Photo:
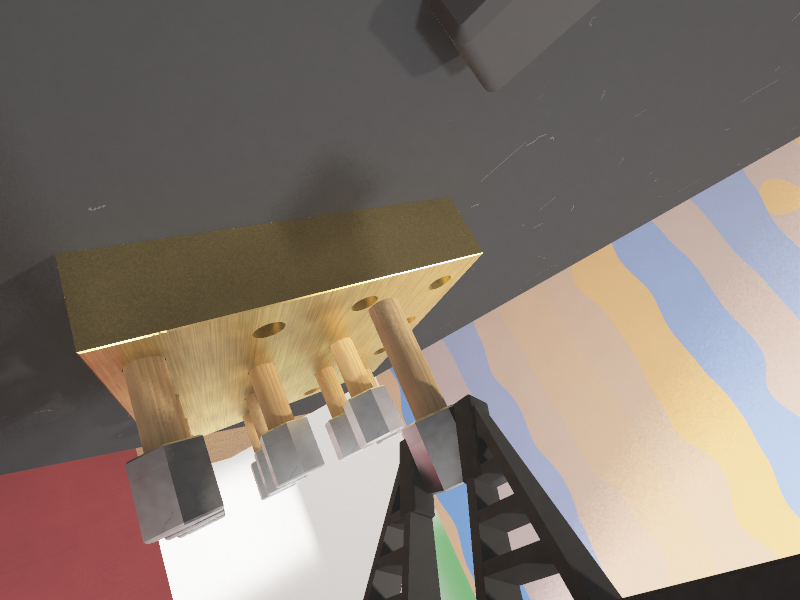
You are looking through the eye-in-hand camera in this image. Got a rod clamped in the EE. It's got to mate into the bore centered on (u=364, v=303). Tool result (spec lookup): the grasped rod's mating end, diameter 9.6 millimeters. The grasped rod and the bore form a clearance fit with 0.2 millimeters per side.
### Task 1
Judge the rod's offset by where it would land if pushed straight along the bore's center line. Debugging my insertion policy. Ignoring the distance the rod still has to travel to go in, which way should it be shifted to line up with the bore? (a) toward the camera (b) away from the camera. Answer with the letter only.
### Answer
b
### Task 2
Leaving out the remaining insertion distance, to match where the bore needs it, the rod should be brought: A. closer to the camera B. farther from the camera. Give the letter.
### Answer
B
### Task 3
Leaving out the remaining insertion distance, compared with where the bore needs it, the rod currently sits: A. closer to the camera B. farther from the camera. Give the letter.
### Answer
A
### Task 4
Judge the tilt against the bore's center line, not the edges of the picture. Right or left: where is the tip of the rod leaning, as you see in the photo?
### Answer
right
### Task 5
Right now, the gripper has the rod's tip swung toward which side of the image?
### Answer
Right
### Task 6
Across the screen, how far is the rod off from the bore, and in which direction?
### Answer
5.1 mm to the right
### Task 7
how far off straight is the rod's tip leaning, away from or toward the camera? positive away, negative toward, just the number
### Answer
+2°
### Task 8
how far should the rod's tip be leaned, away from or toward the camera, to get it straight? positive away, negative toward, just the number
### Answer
-2°
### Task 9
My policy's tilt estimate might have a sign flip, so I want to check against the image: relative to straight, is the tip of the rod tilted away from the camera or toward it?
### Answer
The tip is tilted away from the camera.
